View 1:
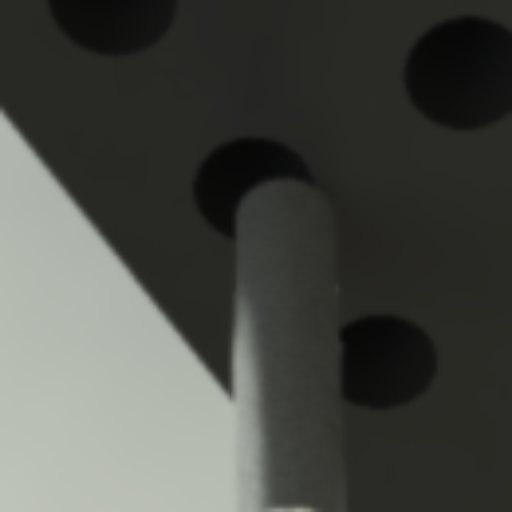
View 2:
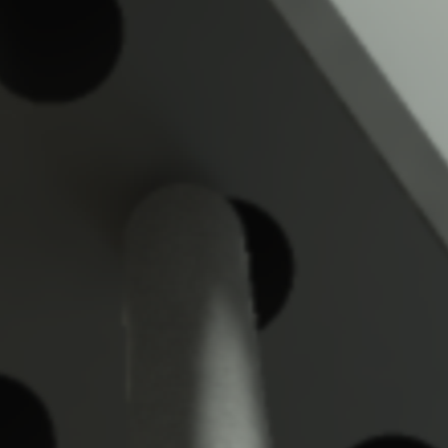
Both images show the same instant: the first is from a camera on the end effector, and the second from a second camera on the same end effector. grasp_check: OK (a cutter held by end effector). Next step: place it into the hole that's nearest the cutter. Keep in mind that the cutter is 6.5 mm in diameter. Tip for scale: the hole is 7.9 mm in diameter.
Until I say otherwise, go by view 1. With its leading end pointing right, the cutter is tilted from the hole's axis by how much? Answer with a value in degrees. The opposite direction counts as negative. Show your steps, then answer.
Leading end at (285, 217)
20 mm back along its center line: (288, 409)
If it were straight, that would be at (288, 409)
The difference has a component of 0.0 px left
At about 16.52 px/mm, that's 0.0 / 16.52 = 0.0 mm
Its back end leans asin(0.0 / 20) = 0° that way
Answer: 0

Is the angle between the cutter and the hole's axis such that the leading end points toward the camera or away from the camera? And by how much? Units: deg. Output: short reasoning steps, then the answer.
Leading end at (285, 217)
20 mm back along its center line: (288, 409)
If it were straight, that would be at (288, 409)
The difference has a component of 0.0 px away from the camera
At about 13.43 px/mm, that's 0.0 / 13.43 = 0.0 mm
Its back end leans asin(0.0 / 20) = 0° that way
Answer: 0 deg

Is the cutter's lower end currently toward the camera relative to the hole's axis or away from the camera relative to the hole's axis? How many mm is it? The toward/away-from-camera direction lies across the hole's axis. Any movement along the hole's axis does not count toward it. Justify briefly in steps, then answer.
View 1: leading end at (285, 217), hole at (254, 190)
View 2: leading end at (183, 238), hole at (222, 269)
Let g be the gap along the axis, d the offset away from view 1's camera, and s the offset to the right in view 1
s ≈ 2.0 mm
In view 1 it looks 1.6 mm out along the axis: 0.55 g + 0.84 d - 0.01 s = 1.6
In view 2 it looks -1.8 mm out along the axis: 0.38 g - 0.92 d - 0.05 s = -1.8
Solving: g = 0.1 mm, d = 1.9 mm
Answer: Away, 1.9 mm

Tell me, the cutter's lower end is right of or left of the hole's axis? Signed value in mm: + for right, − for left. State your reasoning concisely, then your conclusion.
Leading end at (285, 217), hole at (254, 190)
Gap along the axis ≈ 0.2 mm
Pushed straight in, it lands at (285, 215)
Its miss has a component of 31.3 px right
Scale that way ≈ 15.43 px/mm
Offset = 31.3 / 15.43 = 2.0 mm
Answer: 2.0
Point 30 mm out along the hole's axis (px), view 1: (254, 489)
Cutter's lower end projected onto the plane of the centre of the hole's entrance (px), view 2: (183, 237)
